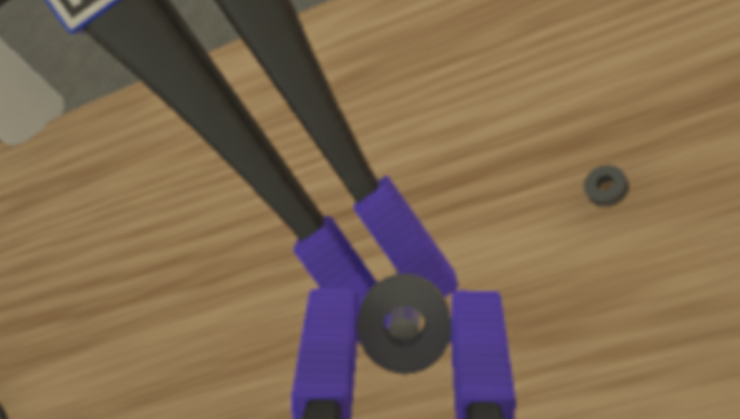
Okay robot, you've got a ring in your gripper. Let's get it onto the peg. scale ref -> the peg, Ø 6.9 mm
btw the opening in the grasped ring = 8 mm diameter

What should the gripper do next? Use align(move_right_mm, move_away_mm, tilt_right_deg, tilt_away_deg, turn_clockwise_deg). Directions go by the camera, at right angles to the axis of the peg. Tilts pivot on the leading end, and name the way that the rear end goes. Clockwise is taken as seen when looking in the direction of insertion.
align(0.1, 4.1, 0, 3, 0)
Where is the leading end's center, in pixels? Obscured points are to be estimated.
[404, 319]
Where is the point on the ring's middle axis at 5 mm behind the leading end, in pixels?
[404, 325]
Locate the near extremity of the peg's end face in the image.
[404, 318]
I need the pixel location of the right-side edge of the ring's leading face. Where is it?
[450, 322]
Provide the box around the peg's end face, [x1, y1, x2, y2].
[387, 318, 420, 352]
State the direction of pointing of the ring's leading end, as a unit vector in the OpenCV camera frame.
[0.04, 0.03, 1.00]
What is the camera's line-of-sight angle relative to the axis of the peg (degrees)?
18°
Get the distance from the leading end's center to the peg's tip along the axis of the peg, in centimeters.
0.25 cm
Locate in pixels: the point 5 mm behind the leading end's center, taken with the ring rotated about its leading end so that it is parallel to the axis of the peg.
[404, 327]
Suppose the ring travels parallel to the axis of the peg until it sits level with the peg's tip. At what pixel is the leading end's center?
[404, 315]
